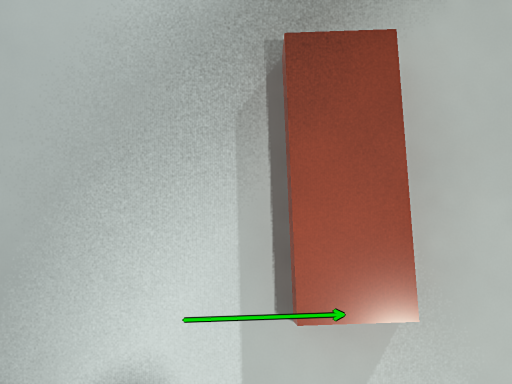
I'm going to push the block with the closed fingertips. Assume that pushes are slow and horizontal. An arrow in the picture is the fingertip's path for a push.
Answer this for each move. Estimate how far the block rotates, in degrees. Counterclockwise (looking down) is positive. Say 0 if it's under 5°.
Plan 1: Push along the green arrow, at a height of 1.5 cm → 16
